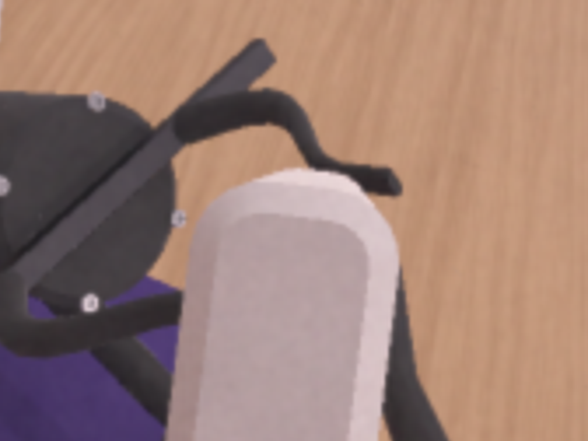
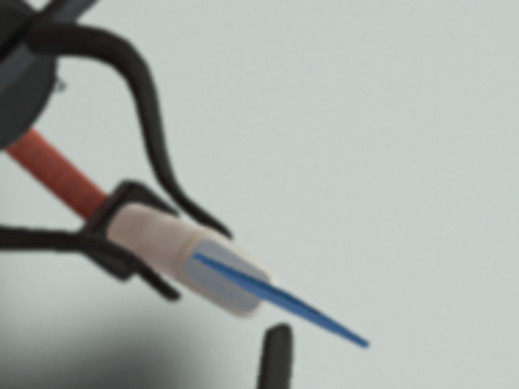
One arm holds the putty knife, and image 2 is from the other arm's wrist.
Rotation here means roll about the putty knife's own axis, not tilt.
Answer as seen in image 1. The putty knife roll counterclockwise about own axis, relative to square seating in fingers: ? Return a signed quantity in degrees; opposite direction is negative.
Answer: -9.9

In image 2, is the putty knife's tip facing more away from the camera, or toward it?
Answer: Toward
